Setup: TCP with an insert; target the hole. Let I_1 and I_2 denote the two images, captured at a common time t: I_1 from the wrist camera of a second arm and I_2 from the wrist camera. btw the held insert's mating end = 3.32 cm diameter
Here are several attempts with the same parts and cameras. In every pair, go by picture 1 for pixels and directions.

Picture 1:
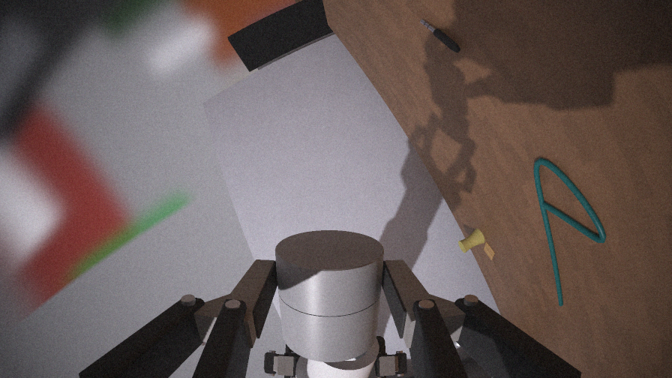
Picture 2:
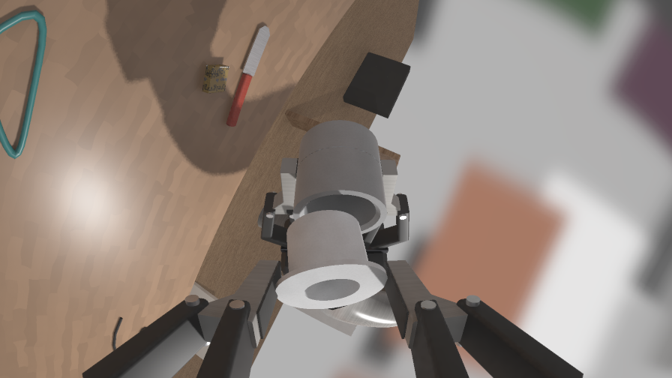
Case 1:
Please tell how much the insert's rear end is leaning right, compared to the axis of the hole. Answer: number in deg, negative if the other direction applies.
-8
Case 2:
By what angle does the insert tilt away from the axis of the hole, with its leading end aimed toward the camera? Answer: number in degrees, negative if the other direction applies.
+8

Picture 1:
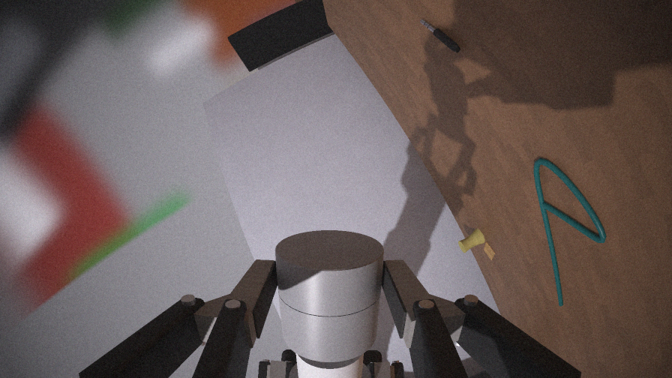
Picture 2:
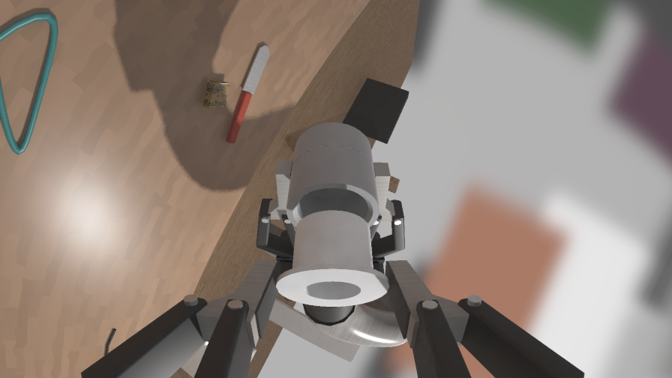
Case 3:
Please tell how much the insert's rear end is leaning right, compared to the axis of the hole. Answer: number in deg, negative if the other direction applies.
0
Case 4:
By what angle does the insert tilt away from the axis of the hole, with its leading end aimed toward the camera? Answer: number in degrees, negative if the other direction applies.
0

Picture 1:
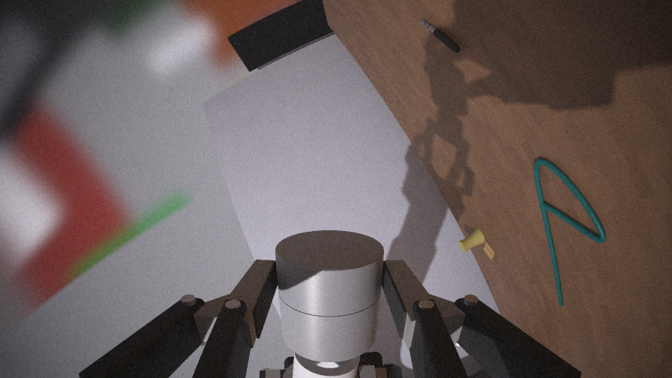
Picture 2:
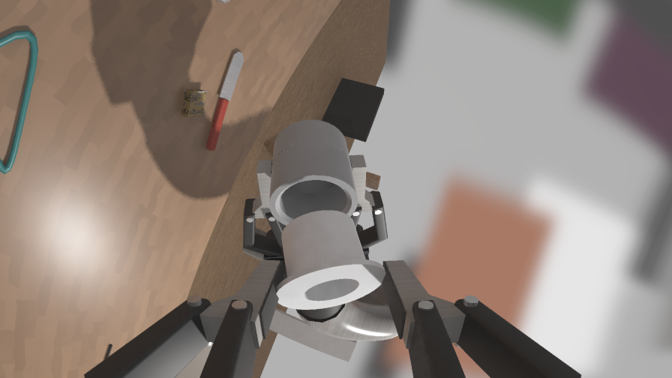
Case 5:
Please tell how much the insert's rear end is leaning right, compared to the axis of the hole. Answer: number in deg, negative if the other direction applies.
-7
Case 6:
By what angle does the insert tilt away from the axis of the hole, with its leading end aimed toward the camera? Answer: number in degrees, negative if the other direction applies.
+1

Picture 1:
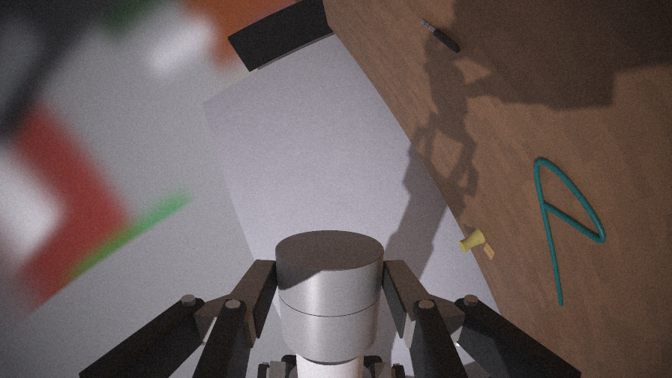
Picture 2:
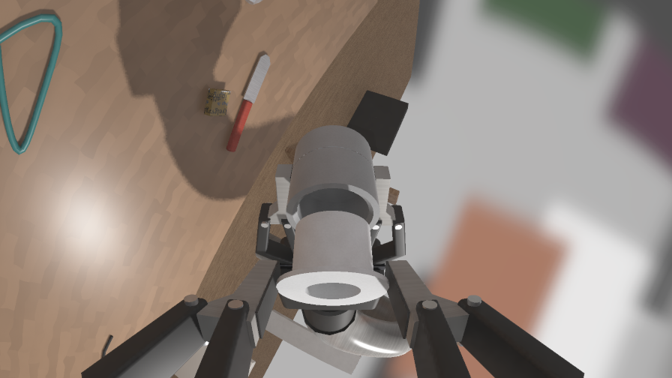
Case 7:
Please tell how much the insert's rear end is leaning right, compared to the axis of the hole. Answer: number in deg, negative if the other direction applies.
0
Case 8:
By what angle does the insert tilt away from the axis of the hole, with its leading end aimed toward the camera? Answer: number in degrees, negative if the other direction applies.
-4

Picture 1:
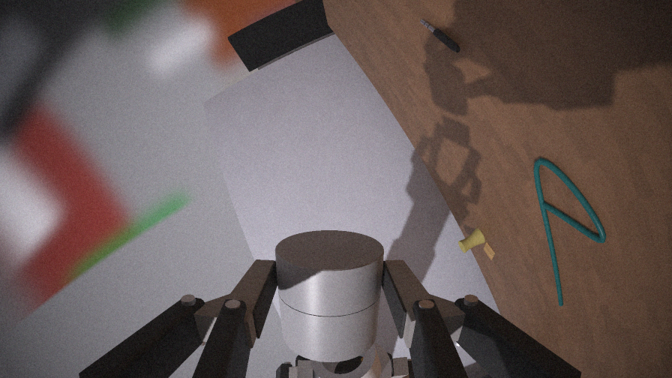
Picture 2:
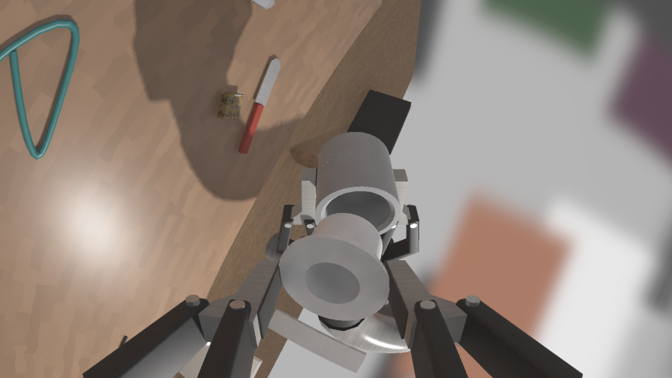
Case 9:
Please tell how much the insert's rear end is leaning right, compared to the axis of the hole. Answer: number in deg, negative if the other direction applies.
+14
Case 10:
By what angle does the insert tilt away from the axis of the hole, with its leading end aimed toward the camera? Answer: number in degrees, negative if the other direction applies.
+22

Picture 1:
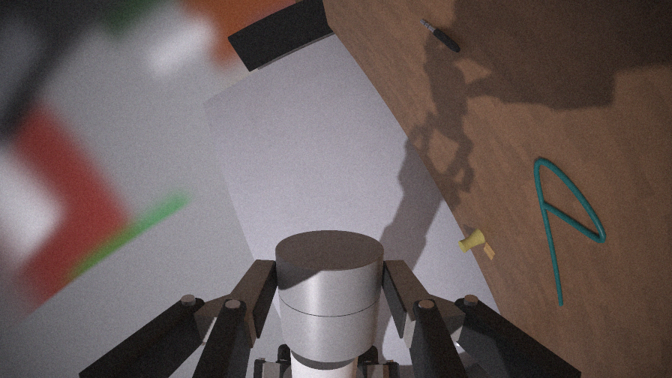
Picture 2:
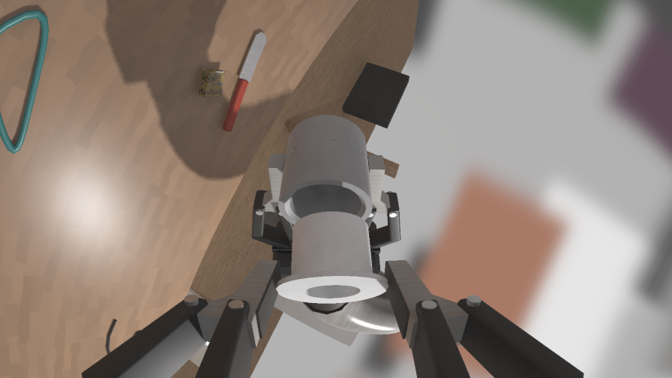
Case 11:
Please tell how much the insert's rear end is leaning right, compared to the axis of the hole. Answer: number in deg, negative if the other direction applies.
-2
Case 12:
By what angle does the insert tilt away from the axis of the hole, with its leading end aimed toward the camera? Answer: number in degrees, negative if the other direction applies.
-2
